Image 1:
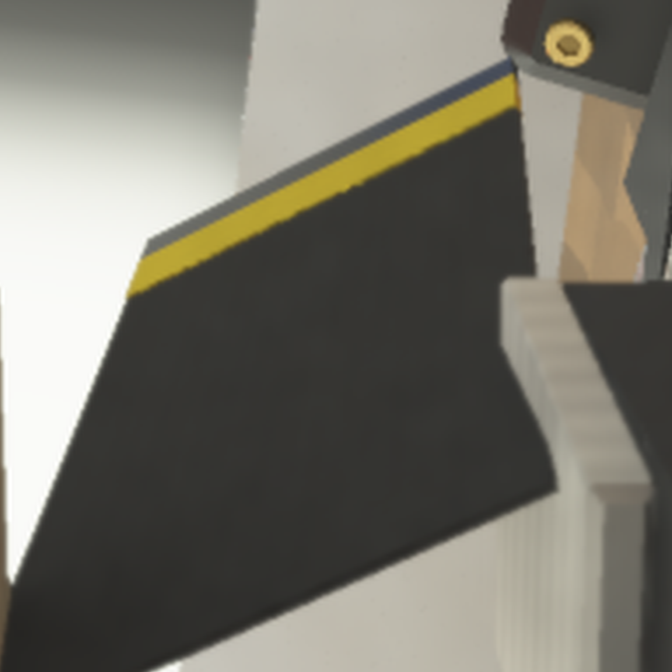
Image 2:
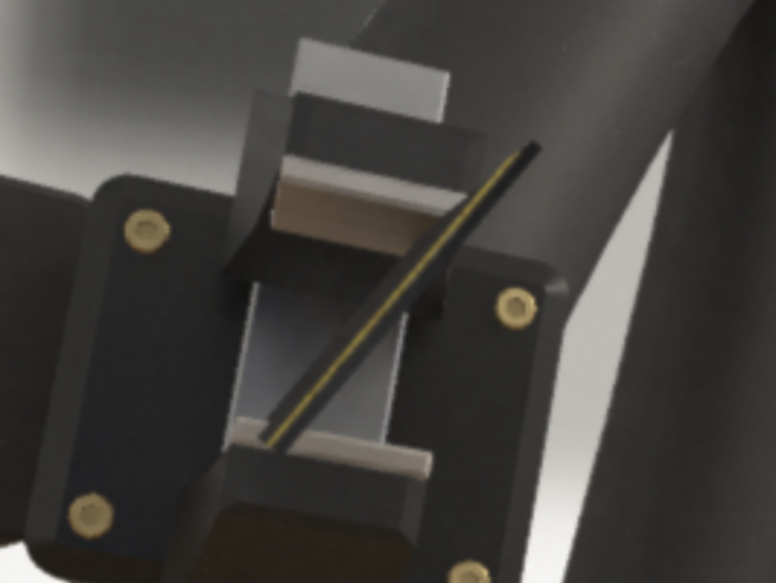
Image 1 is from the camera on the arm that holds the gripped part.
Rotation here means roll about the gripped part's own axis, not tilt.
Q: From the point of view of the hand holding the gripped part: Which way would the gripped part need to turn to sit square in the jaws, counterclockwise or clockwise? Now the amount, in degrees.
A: 29 degrees clockwise
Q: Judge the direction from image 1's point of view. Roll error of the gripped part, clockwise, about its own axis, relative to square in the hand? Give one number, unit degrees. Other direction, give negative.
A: -29
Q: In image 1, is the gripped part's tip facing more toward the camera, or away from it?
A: Away
